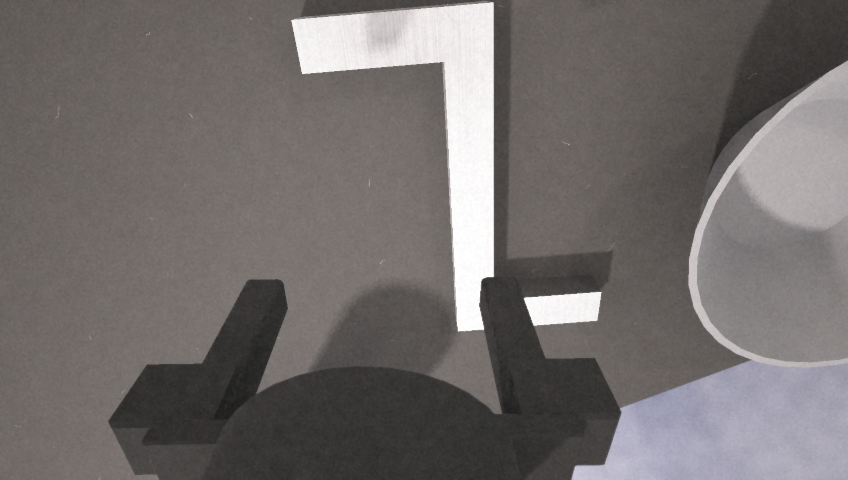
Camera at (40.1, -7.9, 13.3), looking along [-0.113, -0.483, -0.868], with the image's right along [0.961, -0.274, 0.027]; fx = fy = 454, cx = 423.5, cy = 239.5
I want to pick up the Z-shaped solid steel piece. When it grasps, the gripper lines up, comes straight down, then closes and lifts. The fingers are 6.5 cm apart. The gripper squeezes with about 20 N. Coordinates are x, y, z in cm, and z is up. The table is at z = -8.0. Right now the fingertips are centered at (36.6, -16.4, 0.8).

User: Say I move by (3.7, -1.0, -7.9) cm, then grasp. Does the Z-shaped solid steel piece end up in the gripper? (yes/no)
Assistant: yes

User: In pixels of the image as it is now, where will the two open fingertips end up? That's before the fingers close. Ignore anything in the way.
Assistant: (404, 194) and (536, 193)

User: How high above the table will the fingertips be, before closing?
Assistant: 0.9 cm

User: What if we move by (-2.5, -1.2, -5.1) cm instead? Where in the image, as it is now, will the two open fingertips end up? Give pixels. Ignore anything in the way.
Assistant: (273, 258) and (416, 257)

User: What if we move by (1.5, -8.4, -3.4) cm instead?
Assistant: (404, 377) and (536, 375)
